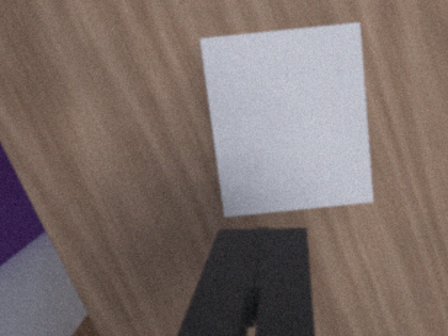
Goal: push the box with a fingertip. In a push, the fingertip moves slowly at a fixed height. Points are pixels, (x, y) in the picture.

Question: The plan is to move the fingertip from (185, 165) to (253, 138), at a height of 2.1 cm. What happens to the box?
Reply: It slides along with almost no turn.
